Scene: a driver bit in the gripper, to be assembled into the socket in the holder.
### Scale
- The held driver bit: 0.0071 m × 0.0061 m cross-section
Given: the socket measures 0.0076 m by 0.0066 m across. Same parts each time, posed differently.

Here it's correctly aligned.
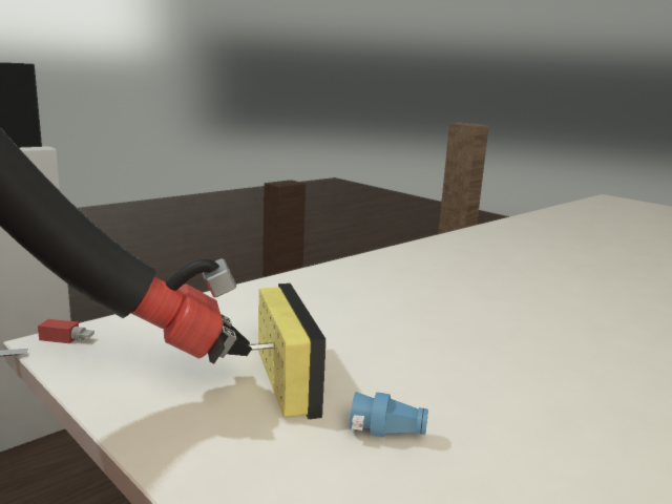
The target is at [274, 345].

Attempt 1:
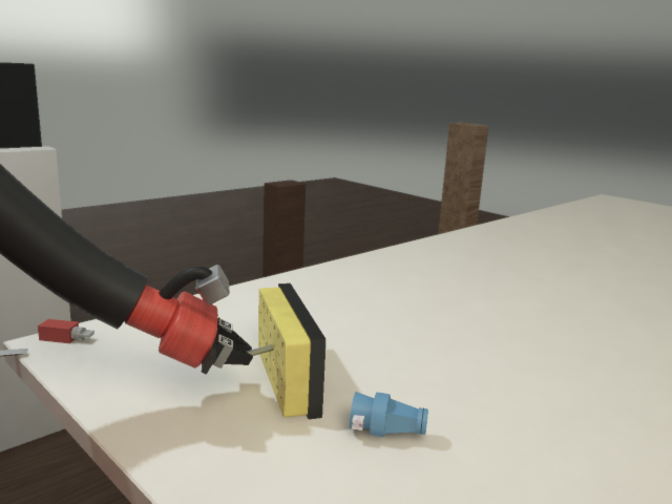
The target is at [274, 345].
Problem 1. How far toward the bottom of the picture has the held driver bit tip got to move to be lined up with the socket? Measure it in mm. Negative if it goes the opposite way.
-1.8
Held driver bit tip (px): [272, 347]
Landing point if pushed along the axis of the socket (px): [275, 346]
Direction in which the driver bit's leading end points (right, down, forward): [0.80, -0.15, 0.58]

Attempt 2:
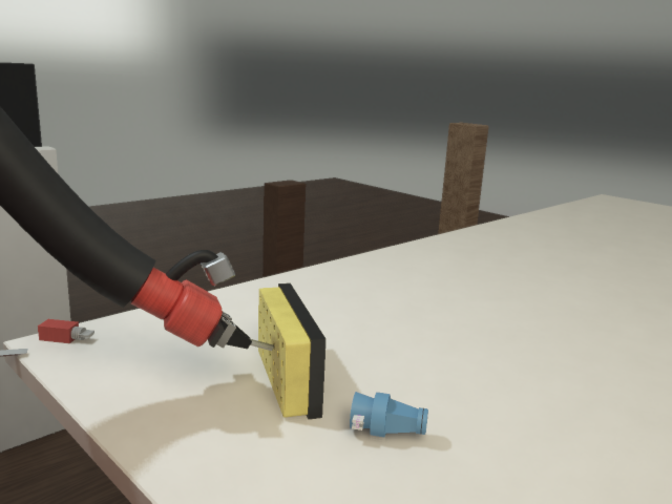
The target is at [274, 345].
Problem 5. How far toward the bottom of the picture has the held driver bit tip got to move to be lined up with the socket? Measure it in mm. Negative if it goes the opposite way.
-2.8
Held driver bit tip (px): [272, 348]
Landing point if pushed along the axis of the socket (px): [273, 347]
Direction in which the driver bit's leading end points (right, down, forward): [0.90, 0.30, 0.32]

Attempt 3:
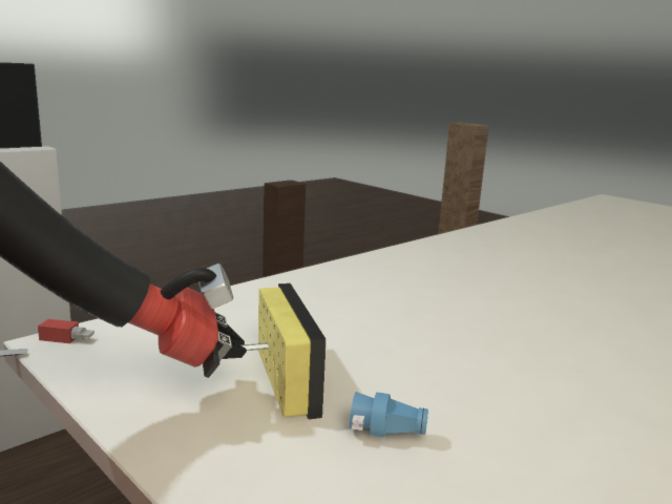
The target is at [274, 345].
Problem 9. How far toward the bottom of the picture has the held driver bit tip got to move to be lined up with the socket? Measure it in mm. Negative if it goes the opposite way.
0.0
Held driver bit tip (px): [268, 345]
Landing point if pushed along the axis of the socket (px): [274, 345]
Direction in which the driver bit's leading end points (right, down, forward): [0.96, -0.04, 0.29]

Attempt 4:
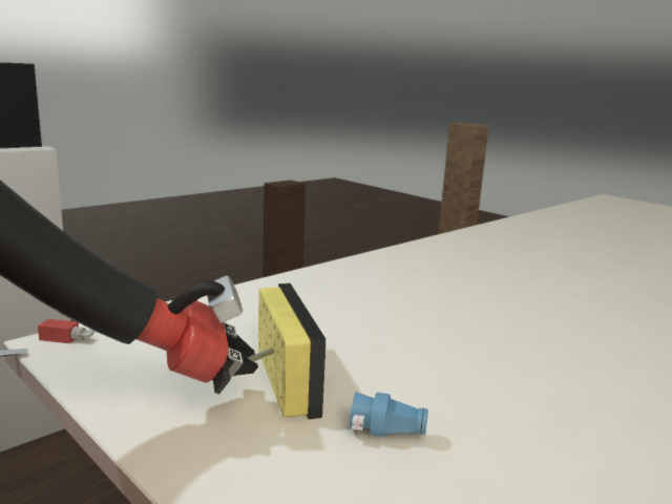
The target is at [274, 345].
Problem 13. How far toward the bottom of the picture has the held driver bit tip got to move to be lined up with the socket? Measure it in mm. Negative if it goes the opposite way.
-5.1
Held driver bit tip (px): [272, 350]
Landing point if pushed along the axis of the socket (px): [274, 350]
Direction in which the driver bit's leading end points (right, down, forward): [0.65, -0.19, 0.74]

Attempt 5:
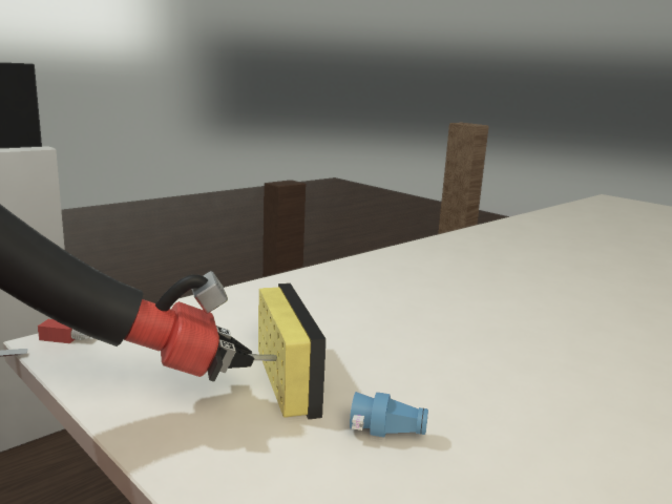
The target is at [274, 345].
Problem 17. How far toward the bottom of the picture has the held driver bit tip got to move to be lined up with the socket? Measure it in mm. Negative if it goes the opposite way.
-13.8
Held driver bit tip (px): [276, 357]
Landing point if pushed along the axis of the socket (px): [276, 357]
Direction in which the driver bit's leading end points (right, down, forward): [0.91, 0.10, 0.41]

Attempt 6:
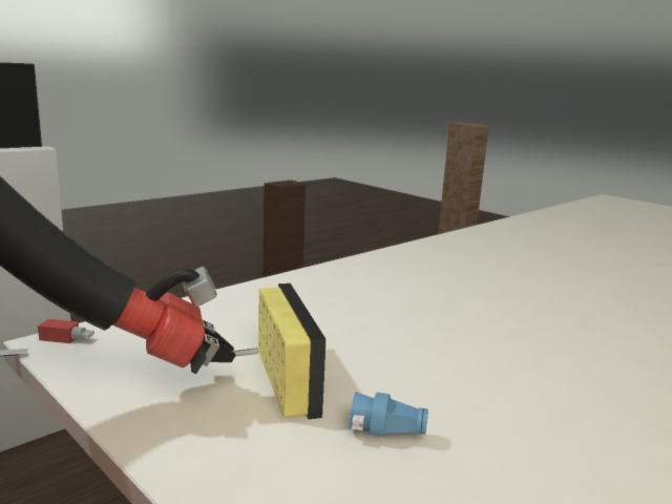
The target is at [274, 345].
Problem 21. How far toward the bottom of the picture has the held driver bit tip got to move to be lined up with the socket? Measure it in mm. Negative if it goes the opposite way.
-4.2
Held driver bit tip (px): [258, 350]
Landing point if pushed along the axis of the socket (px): [273, 349]
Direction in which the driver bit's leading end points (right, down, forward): [0.99, -0.11, 0.11]

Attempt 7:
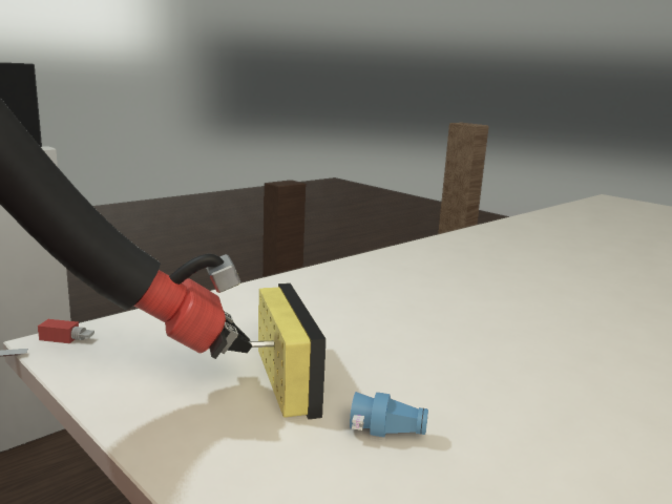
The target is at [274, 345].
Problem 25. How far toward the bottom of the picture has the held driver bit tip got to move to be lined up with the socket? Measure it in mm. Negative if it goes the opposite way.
2.1
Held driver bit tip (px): [273, 343]
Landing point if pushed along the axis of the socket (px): [274, 343]
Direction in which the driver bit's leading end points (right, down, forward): [0.95, 0.00, 0.31]
